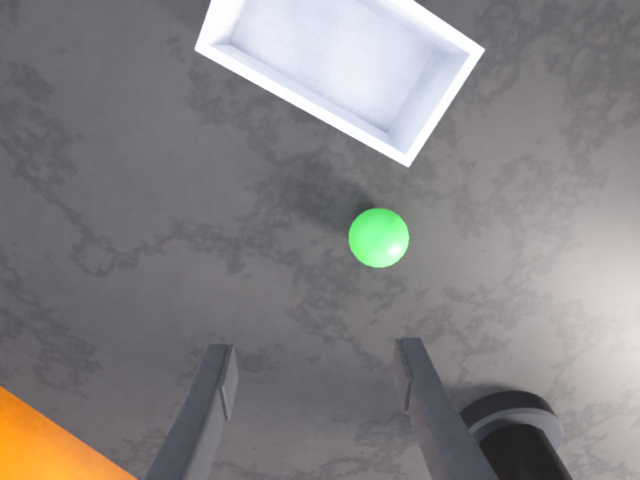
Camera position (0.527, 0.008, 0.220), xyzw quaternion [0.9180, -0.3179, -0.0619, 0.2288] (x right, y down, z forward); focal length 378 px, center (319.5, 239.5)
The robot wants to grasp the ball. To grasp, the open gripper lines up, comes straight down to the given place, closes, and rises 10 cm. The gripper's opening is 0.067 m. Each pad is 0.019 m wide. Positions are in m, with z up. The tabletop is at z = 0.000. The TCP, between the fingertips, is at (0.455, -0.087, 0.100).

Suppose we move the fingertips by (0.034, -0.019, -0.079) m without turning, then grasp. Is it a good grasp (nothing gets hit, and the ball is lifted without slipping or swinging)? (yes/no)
yes

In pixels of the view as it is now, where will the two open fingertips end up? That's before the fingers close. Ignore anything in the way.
(320, 254) and (430, 251)

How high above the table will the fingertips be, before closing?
0.020 m

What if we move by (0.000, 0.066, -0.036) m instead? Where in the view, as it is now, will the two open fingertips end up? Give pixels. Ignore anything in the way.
(146, 215) and (297, 212)

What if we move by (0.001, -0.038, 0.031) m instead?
(292, 473) and (462, 466)

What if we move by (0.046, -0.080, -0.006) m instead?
(421, 401) and (556, 396)
